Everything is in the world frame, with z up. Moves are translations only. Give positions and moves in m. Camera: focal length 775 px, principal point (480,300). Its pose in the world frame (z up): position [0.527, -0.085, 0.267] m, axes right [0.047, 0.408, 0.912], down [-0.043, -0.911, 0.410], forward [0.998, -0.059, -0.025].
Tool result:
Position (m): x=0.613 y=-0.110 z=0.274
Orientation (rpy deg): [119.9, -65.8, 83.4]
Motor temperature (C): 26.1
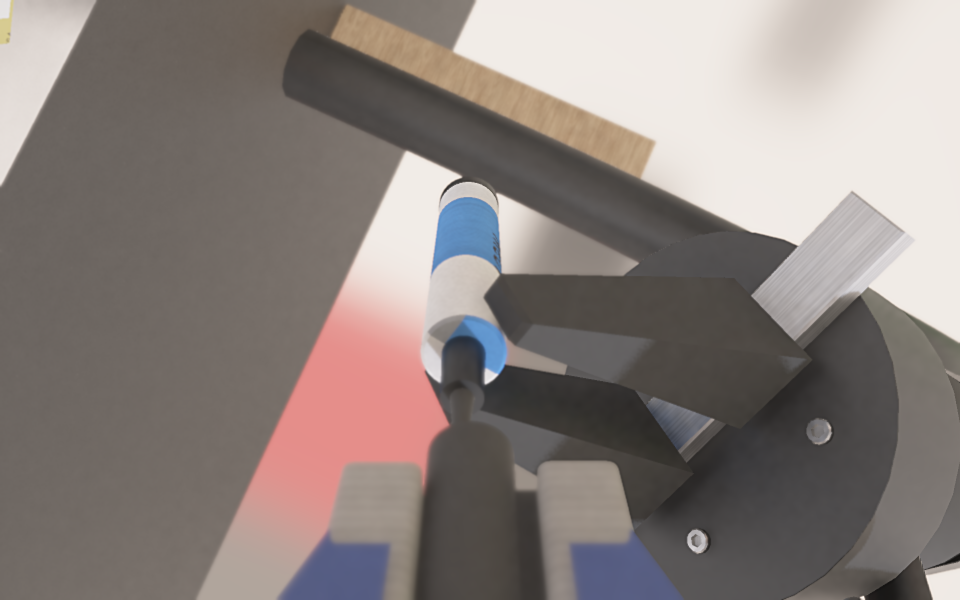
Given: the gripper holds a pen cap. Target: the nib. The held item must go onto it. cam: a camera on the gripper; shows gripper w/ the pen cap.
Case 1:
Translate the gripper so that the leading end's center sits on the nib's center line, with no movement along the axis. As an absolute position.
x=0.615 y=-0.114 z=0.274
